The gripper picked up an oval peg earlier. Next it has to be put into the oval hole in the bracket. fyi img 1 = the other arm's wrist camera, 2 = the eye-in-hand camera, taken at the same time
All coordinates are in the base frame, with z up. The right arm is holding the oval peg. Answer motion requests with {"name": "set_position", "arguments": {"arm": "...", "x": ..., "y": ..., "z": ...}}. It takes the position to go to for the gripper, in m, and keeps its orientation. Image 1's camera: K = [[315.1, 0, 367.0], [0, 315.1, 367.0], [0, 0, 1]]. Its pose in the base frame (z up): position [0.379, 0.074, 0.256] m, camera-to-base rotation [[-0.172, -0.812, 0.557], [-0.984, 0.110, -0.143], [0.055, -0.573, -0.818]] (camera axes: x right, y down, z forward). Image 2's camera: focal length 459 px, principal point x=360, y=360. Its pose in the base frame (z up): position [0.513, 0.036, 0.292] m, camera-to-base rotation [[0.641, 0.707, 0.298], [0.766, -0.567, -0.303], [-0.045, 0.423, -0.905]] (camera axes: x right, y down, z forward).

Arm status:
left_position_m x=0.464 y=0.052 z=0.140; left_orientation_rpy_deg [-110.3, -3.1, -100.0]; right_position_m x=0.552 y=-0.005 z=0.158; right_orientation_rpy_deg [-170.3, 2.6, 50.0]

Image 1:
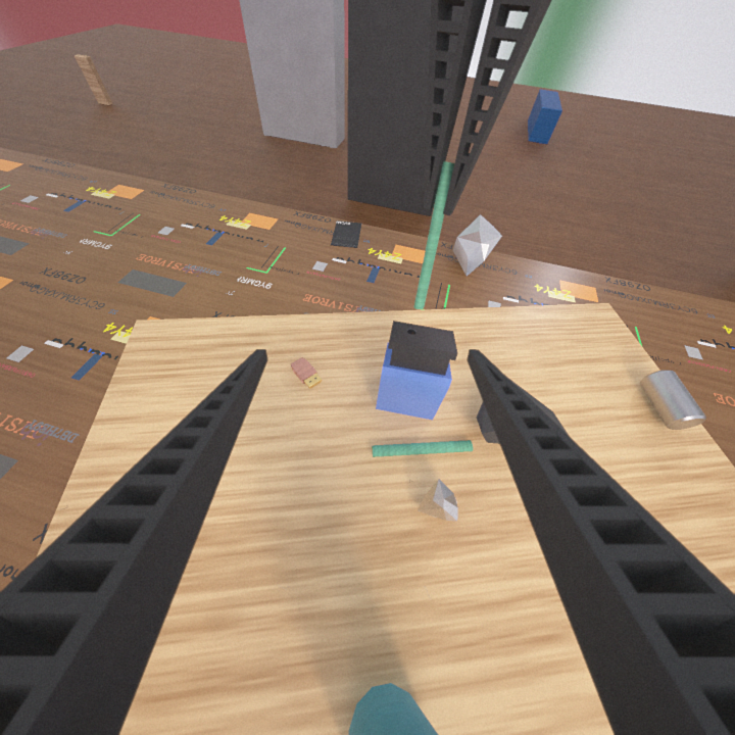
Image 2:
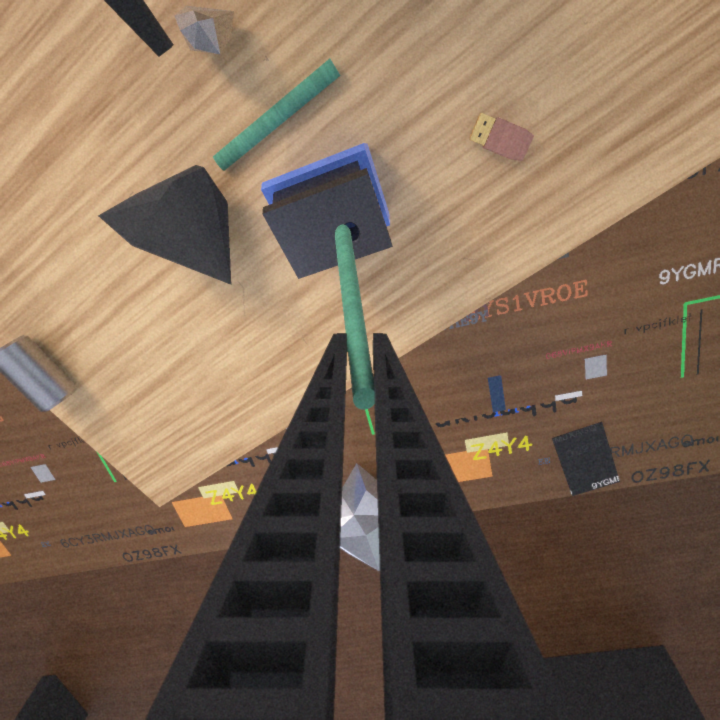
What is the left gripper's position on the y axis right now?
0.052
